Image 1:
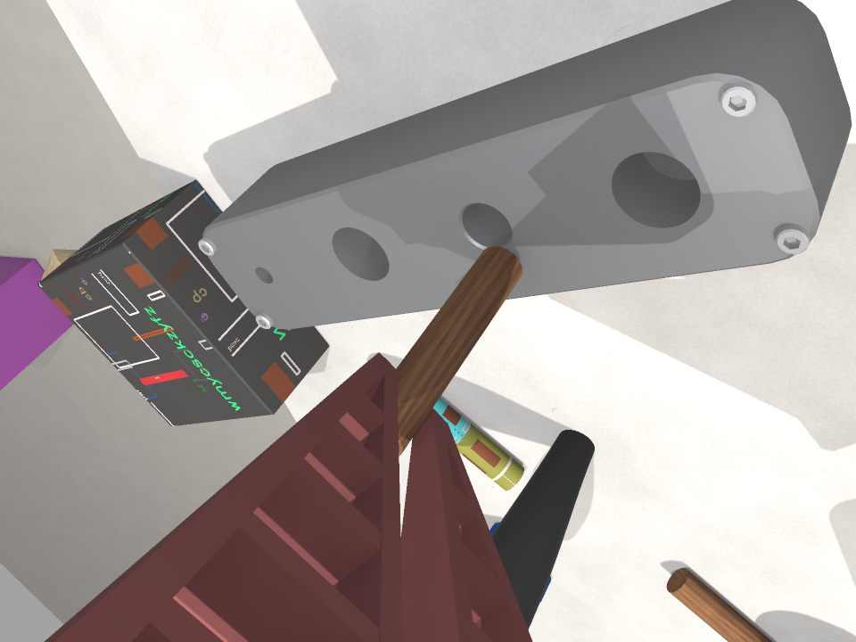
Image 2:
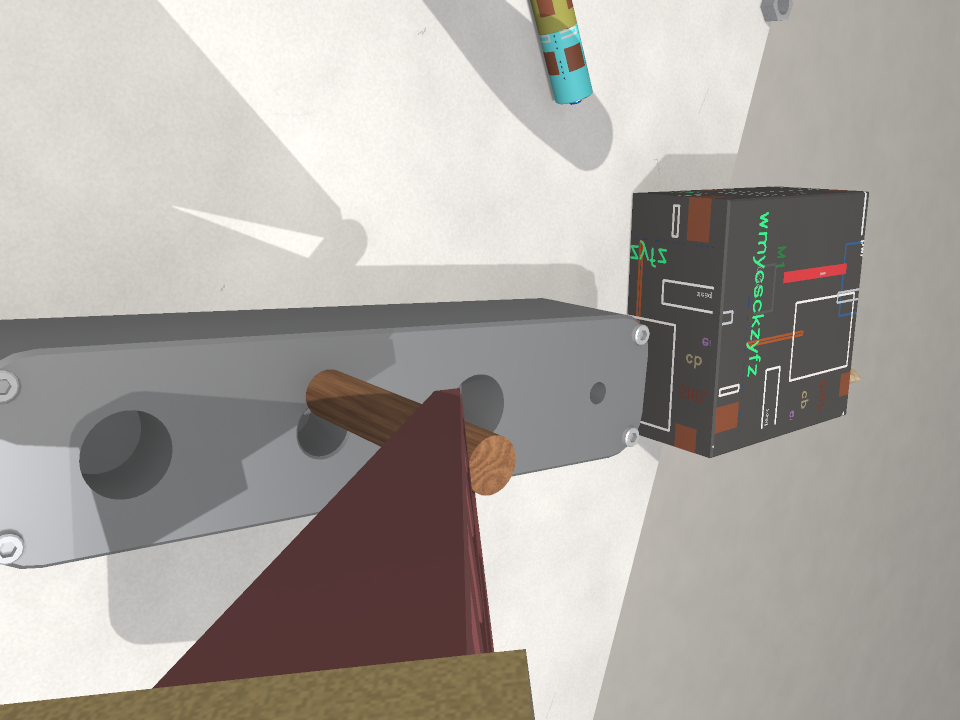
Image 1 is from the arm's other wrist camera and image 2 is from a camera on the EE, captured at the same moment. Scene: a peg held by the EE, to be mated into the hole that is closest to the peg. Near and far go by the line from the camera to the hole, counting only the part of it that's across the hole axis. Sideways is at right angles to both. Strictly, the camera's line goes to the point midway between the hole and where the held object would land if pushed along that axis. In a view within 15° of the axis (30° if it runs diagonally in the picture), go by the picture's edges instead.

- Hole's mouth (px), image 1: (485, 227)
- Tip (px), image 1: (501, 264)
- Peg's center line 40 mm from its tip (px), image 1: (412, 391)
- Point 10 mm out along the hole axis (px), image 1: (464, 255)
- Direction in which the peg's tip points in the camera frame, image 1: [0.48, -0.65, 0.59]
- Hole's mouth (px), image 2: (324, 429)
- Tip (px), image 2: (327, 393)
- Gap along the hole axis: 0.28 cm
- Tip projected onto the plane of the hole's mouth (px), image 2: (321, 390)
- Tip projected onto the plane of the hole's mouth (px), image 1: (506, 257)
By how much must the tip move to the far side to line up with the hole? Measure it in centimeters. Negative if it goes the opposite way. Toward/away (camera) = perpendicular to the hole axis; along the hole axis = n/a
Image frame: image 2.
0.48
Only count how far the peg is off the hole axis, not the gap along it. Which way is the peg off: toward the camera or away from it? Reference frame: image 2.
Toward the camera, 4.8 mm.
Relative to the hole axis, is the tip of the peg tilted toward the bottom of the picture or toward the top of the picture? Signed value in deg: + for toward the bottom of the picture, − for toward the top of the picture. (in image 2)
0
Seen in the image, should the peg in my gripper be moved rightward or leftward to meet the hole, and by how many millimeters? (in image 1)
Leftward, 7.6 mm
